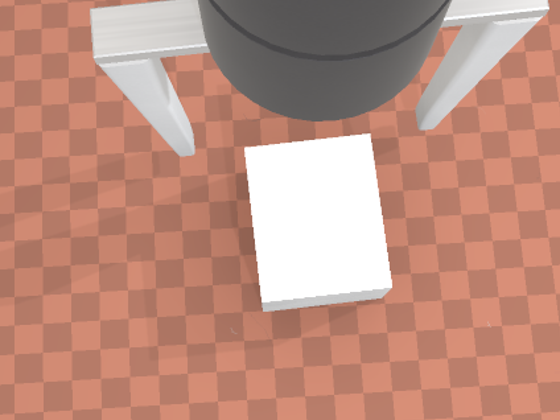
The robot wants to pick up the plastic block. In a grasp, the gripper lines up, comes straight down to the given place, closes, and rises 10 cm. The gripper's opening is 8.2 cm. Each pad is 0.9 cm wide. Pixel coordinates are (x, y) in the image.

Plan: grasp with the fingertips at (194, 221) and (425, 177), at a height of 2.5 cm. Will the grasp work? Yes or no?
Yes
